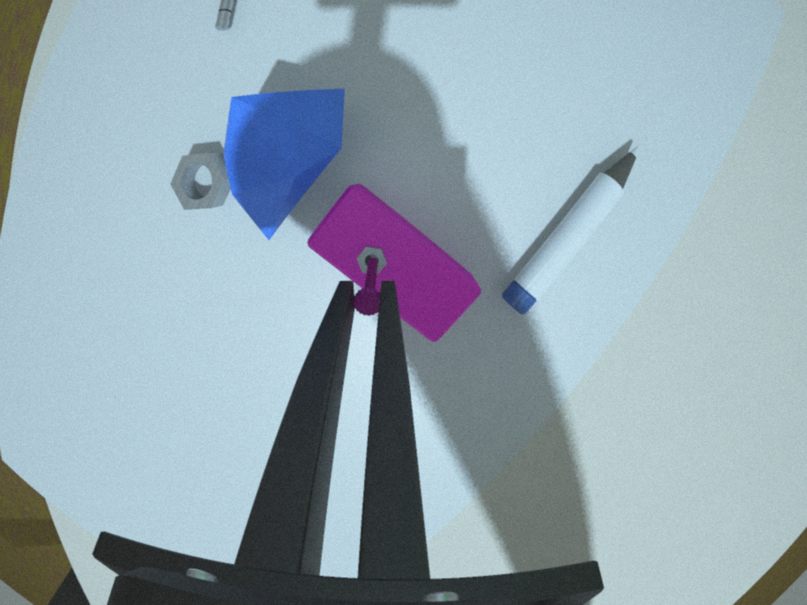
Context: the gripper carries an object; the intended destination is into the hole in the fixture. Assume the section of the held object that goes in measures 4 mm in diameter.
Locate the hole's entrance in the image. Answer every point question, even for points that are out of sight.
[371, 260]

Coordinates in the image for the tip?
[373, 261]

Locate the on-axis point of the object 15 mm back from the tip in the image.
[370, 281]

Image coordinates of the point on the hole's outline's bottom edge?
[371, 267]

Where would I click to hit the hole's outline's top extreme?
[371, 254]

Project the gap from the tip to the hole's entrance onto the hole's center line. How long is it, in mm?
Can't tell exactly when looking along the axis: about 0 to 8 mm. A side view would settle it.

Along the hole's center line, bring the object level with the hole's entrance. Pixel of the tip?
[373, 260]

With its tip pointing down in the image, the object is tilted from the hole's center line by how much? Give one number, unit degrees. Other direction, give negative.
-16

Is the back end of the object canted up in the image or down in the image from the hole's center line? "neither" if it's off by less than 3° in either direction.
down

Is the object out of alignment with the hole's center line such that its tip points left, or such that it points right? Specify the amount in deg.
0°
